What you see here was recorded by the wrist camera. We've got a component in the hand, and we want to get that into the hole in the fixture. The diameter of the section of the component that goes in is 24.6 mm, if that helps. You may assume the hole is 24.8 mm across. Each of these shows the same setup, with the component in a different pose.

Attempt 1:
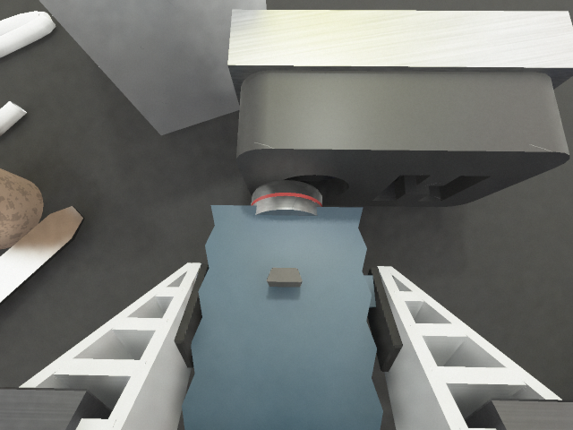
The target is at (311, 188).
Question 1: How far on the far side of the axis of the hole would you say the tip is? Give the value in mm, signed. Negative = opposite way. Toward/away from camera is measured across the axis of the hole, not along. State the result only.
3
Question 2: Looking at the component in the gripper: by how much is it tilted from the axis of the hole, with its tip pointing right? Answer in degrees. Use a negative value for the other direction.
0
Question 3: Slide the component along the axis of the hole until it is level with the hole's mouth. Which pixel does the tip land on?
(287, 191)
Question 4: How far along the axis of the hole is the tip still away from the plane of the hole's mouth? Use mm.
2 mm

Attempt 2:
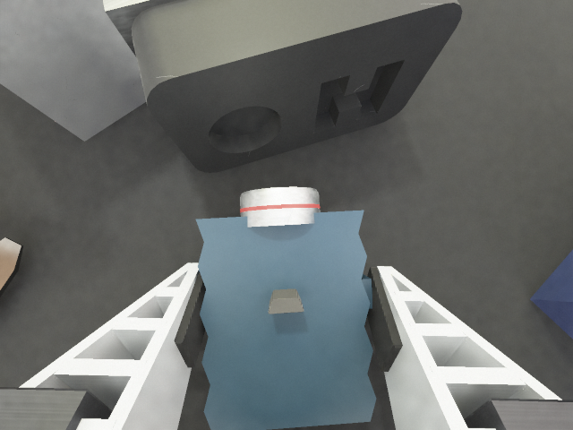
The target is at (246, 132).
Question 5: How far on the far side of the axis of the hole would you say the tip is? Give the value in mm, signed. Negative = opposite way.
1
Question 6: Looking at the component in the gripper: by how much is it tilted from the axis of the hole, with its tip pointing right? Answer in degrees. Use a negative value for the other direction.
15
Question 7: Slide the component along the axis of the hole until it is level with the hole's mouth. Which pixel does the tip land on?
(258, 130)
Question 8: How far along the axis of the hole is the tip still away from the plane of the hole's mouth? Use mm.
23 mm

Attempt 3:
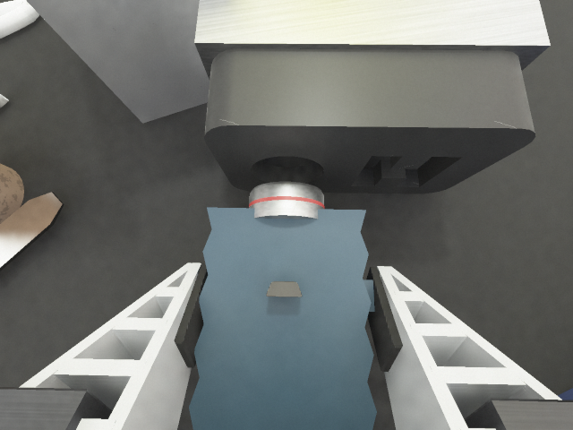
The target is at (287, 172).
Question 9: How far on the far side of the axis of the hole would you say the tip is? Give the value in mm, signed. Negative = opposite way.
0
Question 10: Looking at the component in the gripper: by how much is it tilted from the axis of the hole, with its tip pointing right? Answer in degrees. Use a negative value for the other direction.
0
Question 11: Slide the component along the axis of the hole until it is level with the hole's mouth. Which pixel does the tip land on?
(287, 172)
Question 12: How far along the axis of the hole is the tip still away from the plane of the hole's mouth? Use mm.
8 mm

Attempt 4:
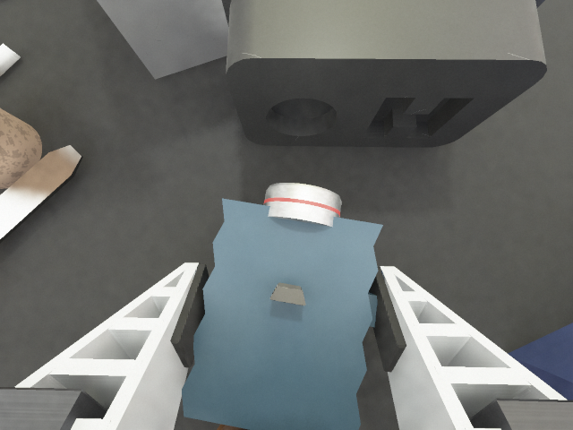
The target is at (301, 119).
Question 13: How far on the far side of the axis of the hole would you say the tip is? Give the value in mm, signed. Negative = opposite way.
-2
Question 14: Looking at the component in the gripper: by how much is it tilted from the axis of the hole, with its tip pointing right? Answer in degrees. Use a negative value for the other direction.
9
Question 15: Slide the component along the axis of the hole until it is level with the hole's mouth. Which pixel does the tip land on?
(304, 116)
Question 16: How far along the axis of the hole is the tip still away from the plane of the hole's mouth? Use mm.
27 mm

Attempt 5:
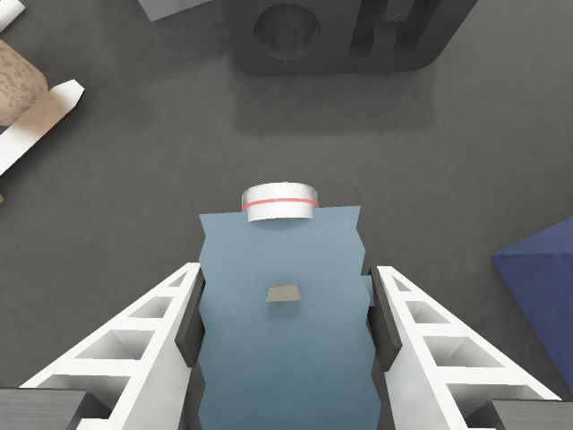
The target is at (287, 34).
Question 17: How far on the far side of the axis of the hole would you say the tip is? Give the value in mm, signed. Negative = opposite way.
-1
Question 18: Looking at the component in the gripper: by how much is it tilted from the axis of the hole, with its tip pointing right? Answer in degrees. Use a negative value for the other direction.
-2
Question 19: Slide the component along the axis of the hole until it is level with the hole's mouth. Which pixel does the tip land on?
(278, 31)
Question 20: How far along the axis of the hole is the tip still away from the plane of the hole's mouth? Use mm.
61 mm

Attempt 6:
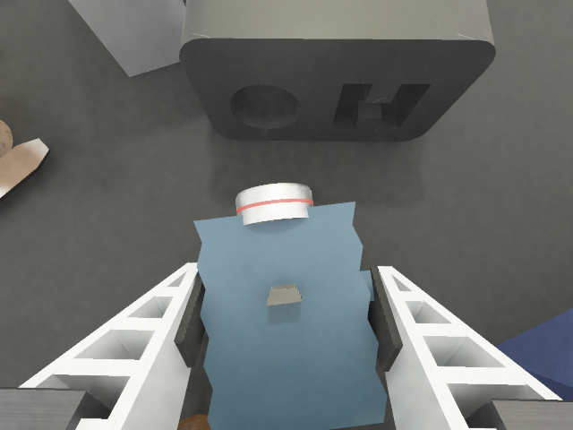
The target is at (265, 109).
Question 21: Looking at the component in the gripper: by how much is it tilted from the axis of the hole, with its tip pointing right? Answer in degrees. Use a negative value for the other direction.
-8
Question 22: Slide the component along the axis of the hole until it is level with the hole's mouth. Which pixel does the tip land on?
(275, 110)
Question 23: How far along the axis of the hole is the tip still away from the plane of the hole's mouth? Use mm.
31 mm

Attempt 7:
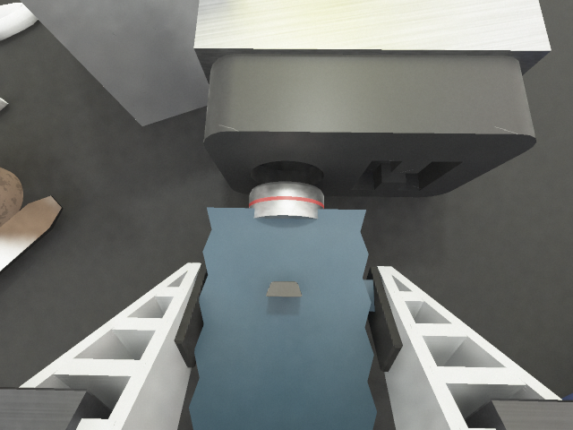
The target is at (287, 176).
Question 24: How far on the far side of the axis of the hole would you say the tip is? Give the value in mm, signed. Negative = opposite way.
0
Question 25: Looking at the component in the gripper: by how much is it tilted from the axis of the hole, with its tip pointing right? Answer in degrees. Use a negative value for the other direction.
0
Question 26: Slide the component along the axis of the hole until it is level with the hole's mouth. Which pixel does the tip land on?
(287, 176)
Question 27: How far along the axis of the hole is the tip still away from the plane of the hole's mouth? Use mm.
6 mm

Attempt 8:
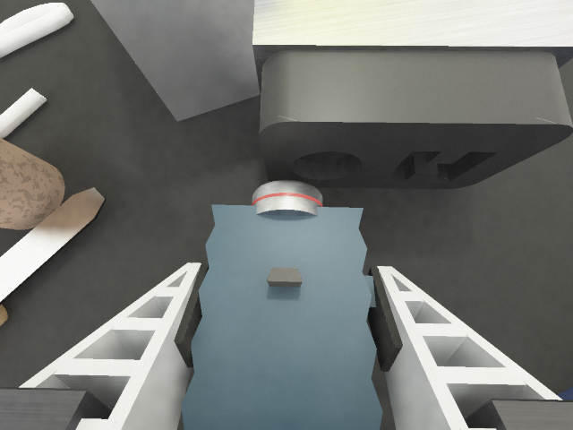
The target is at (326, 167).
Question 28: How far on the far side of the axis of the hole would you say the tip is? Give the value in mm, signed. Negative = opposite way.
0
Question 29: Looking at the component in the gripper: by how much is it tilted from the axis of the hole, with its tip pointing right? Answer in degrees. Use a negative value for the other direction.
0
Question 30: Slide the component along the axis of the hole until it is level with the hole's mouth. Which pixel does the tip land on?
(288, 168)
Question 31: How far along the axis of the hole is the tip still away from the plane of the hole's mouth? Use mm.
11 mm
